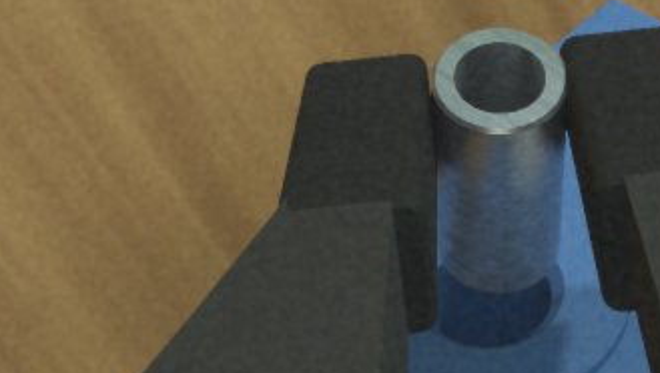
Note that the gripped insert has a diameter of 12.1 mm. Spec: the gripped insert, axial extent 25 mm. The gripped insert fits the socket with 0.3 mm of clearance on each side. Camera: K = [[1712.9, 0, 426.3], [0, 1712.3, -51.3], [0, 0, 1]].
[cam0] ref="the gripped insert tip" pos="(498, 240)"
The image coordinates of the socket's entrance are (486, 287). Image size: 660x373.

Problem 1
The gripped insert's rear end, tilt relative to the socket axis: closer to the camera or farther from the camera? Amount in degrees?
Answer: 8.1° closer
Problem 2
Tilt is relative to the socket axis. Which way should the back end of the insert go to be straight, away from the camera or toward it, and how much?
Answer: Away from the camera, 8.1 degrees.
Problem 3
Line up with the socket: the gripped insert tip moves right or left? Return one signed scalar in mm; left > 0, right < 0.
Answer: 1.4
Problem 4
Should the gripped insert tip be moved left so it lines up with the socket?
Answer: yes
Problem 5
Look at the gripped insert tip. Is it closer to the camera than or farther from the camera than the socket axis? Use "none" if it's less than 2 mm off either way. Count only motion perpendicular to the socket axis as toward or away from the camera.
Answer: none
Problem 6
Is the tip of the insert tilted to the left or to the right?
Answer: The tip is tilted to the left.
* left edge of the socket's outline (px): (423, 292)
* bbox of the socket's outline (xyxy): [423, 239, 551, 338]
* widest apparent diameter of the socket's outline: 128 px
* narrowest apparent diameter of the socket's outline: 99 px
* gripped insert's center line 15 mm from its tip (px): (499, 147)
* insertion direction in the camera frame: [0.07, 0.78, 0.62]
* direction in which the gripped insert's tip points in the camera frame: [0.02, 0.69, 0.72]
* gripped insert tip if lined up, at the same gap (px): (484, 251)
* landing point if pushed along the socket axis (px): (500, 276)
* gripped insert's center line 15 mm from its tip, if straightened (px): (490, 130)
